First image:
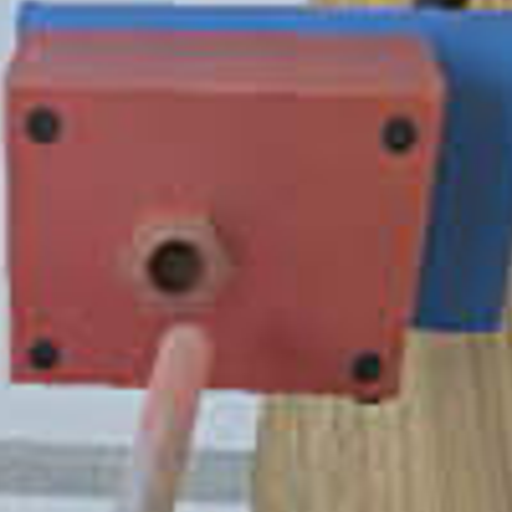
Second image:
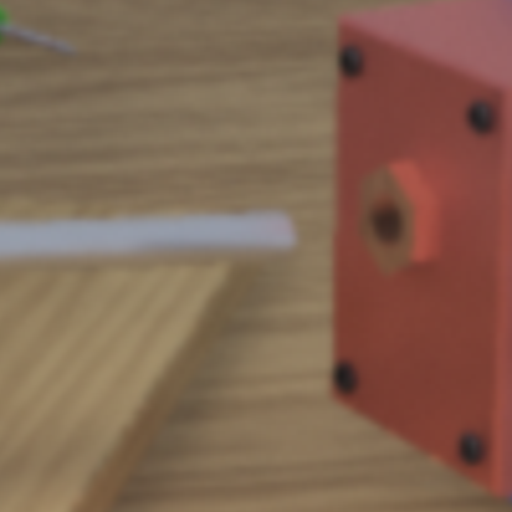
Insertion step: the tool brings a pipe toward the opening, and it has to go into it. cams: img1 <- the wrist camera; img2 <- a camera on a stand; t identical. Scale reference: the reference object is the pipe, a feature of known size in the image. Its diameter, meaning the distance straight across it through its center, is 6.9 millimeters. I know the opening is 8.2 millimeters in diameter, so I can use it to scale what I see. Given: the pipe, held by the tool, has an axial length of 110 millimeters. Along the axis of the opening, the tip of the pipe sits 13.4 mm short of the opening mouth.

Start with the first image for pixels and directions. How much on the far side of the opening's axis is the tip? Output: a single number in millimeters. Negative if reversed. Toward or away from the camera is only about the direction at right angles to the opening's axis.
6
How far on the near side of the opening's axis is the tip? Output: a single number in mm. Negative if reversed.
-6
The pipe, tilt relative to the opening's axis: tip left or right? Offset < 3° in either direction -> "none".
Right
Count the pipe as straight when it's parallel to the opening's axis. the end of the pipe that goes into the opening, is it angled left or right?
right
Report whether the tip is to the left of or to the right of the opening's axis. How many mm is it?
2 mm right
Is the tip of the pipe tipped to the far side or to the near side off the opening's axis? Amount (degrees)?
2° to the near side
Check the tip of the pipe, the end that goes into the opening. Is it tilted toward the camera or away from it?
Toward the camera
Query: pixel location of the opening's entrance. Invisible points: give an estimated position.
(175, 267)
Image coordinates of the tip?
(186, 347)
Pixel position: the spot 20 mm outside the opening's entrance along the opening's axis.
(172, 326)
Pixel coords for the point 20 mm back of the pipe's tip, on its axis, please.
(167, 420)
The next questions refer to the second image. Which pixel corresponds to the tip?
(281, 237)
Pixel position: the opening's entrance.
(386, 220)
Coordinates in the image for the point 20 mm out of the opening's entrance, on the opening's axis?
(261, 241)
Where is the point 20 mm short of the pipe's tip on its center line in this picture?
(153, 242)
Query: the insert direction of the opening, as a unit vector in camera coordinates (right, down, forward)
[0.92, -0.15, 0.37]
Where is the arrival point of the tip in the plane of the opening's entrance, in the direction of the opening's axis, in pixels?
(363, 223)
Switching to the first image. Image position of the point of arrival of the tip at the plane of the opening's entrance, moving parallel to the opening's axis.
(188, 308)
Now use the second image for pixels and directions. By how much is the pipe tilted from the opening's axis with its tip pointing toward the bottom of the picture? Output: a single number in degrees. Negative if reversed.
6
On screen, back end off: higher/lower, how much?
Higher, 6°
